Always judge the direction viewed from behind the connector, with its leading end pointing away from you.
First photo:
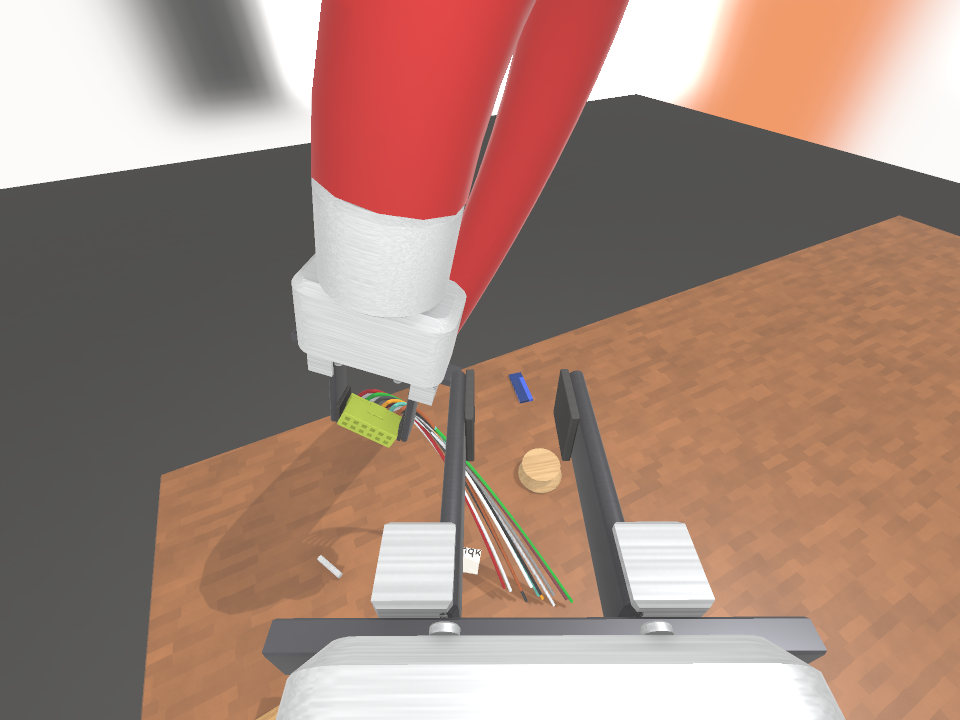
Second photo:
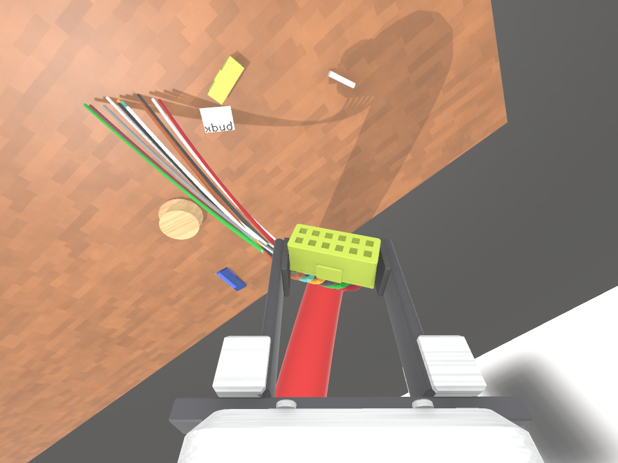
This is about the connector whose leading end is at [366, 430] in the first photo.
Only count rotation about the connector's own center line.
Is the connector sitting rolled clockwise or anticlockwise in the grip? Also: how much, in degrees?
anticlockwise, 17°
